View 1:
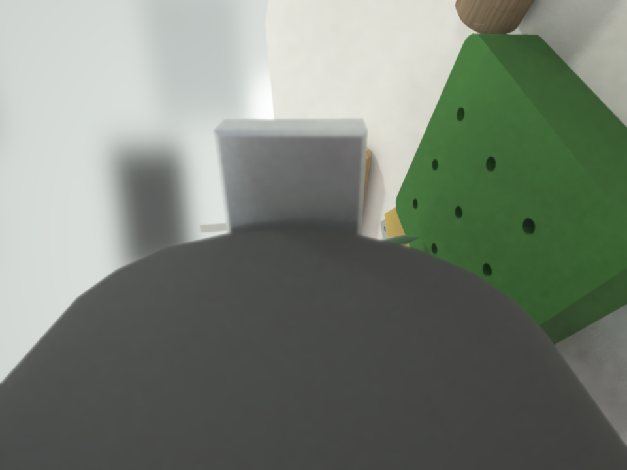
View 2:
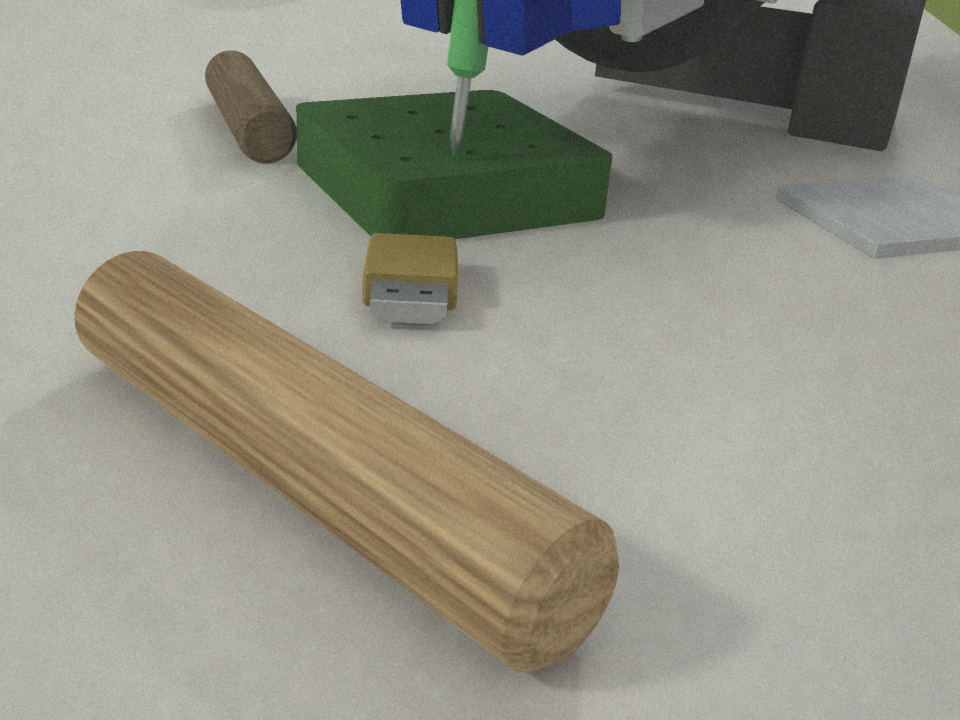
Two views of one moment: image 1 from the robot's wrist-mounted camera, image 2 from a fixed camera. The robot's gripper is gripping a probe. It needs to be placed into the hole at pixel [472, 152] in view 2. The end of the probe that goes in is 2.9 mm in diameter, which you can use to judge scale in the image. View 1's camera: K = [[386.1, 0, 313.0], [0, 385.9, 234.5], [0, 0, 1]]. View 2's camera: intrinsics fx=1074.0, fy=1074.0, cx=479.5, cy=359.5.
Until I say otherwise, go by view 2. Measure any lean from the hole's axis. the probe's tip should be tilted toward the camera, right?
no
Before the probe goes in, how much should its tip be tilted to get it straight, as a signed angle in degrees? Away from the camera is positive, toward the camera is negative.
+3.5°
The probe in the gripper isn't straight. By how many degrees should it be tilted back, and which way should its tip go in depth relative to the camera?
3.5°, tip away from the camera
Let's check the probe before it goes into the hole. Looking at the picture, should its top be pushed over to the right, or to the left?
Left
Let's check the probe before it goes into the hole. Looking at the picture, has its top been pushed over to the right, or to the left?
Right
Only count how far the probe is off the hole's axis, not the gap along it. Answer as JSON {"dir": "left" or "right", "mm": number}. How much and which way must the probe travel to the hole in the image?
{"dir": "right", "mm": 4.2}
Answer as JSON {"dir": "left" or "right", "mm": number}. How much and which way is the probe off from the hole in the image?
{"dir": "left", "mm": 4.2}
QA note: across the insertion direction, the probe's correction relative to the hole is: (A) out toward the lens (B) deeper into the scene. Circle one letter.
B
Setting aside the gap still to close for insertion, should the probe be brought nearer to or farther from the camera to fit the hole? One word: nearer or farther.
farther
